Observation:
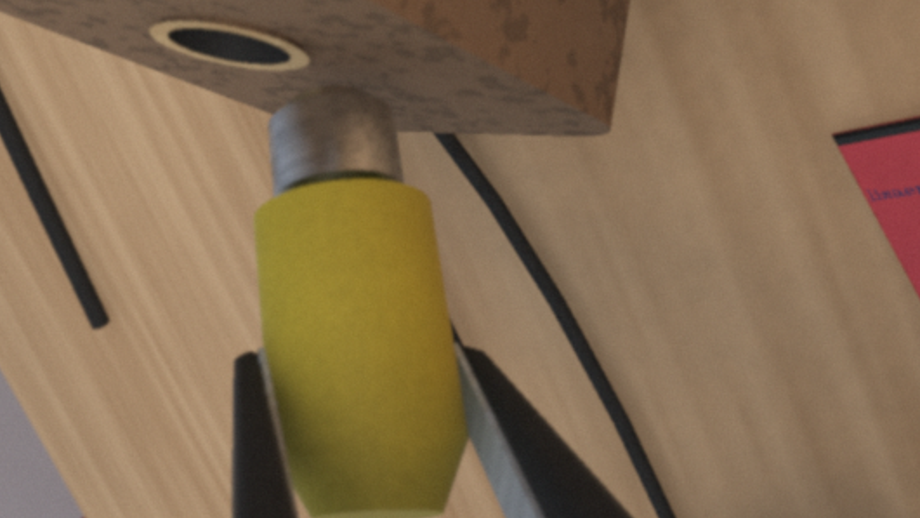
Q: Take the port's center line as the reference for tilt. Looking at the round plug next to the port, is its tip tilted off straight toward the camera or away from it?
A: Its tip is tilted off away from the camera.
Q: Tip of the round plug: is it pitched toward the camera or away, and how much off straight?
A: Away, 17.5°
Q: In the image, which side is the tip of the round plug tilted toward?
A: Left
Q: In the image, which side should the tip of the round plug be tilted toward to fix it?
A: Right
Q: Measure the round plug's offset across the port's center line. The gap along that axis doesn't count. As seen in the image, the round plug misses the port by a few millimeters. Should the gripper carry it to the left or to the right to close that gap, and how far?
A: To the left, 13.2 mm
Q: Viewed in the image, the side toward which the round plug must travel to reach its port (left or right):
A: Left
